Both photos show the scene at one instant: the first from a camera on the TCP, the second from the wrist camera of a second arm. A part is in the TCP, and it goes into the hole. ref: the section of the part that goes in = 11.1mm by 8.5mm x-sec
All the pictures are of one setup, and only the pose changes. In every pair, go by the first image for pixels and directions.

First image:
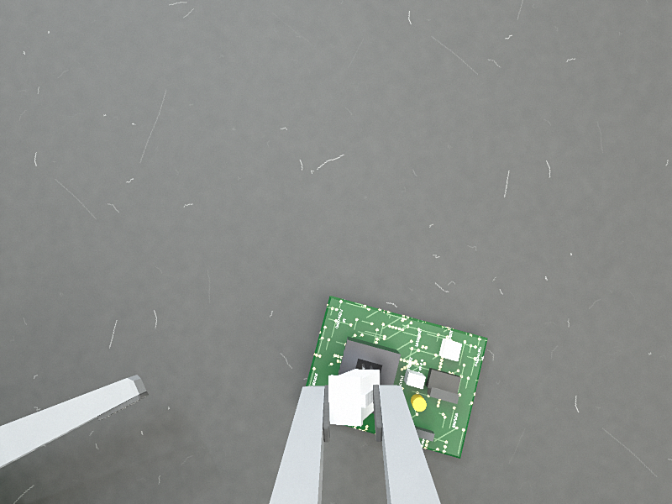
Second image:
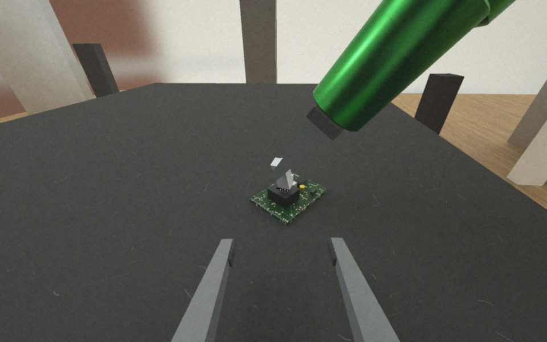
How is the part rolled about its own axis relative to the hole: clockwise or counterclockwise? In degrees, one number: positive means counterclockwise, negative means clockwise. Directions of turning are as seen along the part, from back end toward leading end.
16
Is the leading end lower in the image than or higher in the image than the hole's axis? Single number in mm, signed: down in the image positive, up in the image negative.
1.9
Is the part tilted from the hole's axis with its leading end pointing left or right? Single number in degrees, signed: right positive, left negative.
16
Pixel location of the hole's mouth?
(366, 377)

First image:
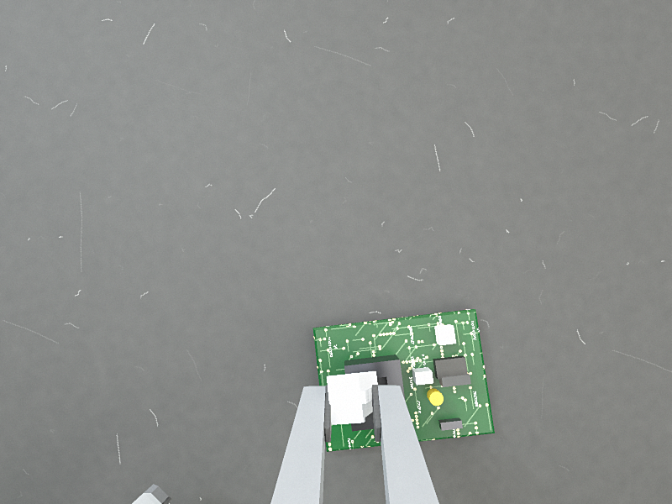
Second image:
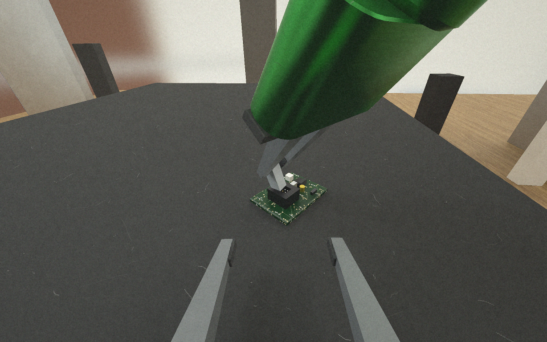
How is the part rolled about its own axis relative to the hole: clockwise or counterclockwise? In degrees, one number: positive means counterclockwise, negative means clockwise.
1
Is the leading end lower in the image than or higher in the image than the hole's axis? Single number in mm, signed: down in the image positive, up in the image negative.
-2.5
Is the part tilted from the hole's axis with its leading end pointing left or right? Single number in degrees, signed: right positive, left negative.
14
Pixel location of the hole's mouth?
(376, 395)

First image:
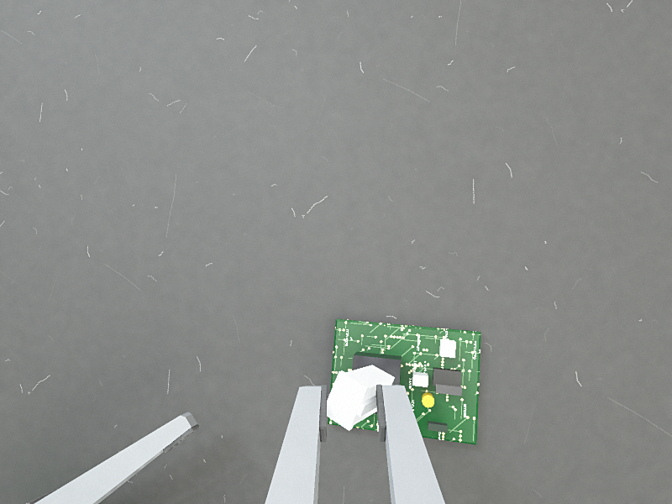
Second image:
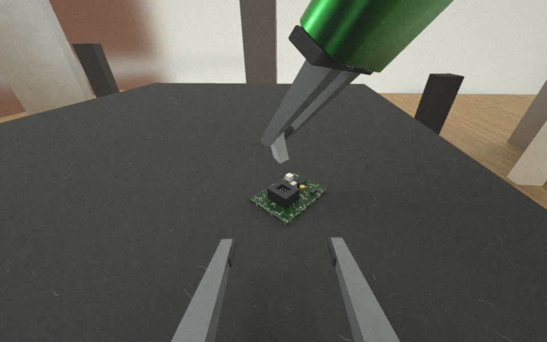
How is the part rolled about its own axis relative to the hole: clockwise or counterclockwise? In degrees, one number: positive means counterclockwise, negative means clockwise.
-19
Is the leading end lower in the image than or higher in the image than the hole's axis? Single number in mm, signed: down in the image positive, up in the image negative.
-5.1
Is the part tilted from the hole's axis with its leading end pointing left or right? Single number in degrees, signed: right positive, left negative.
15
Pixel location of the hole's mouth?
(374, 385)

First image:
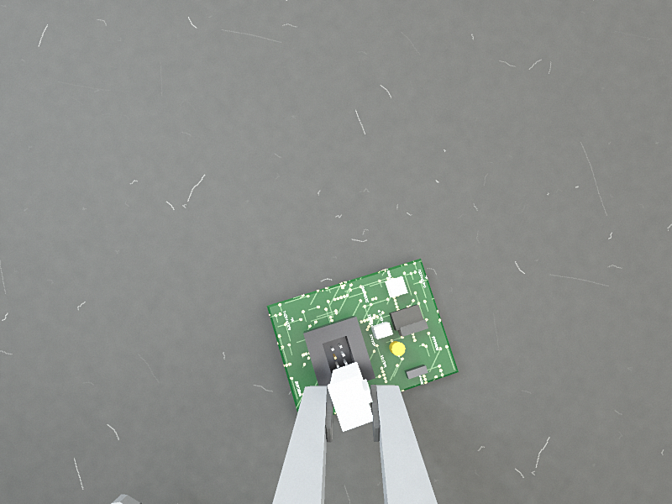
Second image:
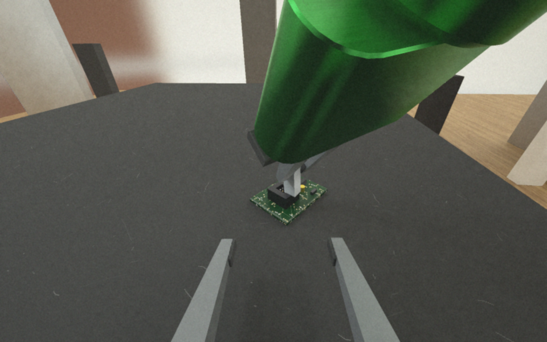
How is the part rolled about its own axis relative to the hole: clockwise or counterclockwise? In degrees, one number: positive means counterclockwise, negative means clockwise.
2
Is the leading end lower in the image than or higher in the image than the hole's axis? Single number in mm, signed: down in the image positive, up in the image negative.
8.5
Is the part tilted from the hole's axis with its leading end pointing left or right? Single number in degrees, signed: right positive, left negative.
6
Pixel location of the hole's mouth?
(339, 355)

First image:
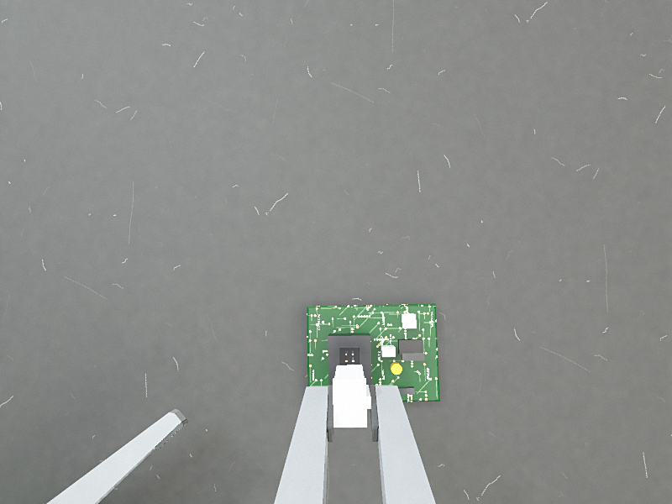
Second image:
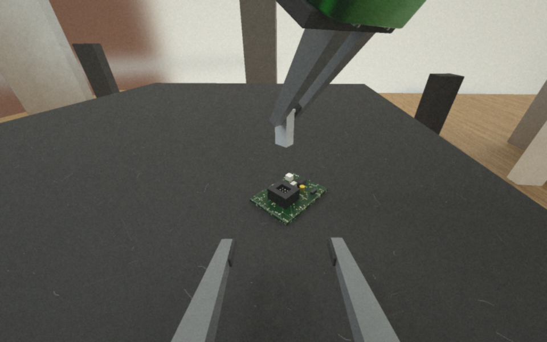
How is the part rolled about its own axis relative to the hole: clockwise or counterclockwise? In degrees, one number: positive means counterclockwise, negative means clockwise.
0
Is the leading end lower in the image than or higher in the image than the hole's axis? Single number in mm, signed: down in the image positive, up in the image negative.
0.0
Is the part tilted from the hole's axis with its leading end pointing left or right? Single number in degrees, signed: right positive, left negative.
0
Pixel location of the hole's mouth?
(349, 360)

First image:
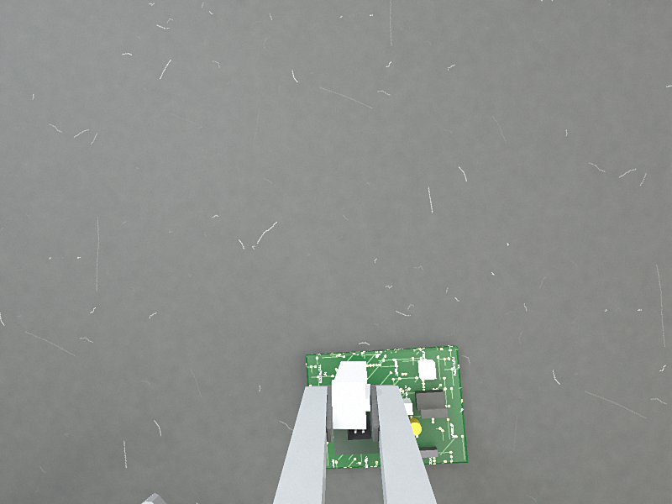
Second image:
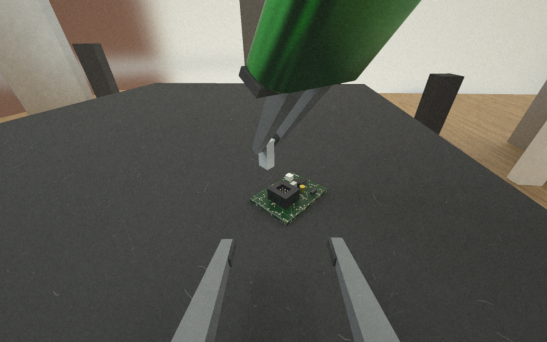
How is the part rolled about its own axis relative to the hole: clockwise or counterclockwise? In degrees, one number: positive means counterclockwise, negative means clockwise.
-3
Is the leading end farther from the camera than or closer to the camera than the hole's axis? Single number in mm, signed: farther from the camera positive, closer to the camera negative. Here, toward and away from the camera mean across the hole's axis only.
-20.2
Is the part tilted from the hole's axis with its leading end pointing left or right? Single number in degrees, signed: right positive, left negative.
2
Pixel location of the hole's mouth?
(358, 423)
